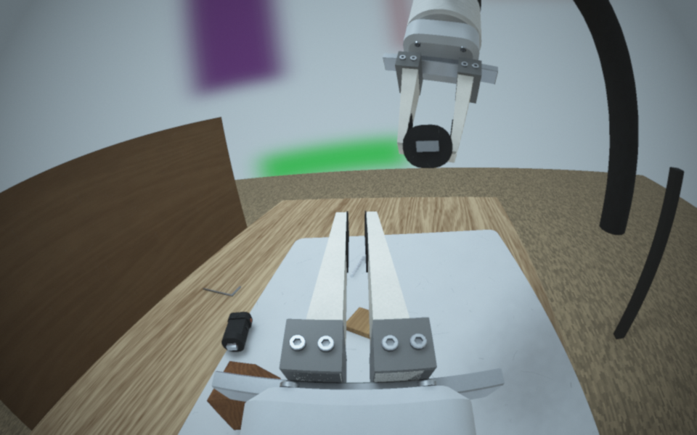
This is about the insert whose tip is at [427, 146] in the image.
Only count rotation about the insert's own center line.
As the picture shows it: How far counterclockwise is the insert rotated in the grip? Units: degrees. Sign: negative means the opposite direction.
11
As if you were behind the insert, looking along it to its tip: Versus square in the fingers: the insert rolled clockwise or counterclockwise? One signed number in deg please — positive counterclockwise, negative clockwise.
-11
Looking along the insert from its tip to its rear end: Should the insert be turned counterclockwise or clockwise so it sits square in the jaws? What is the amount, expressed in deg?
clockwise, 11°
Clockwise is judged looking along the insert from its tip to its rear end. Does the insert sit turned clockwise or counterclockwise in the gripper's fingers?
counterclockwise
